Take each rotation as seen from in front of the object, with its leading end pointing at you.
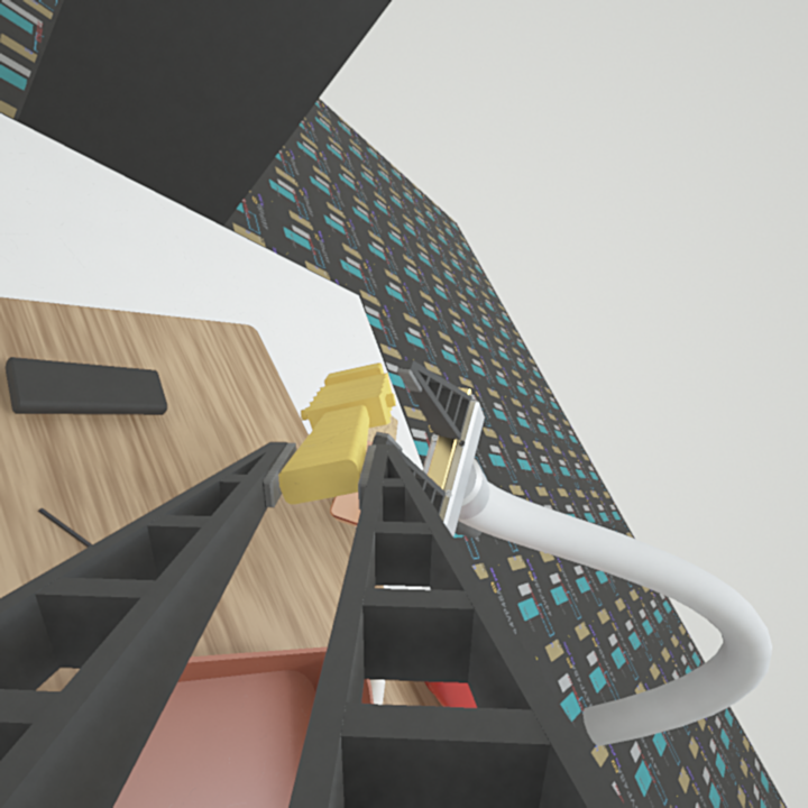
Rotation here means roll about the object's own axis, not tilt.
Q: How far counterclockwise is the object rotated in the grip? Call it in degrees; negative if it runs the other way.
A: -14
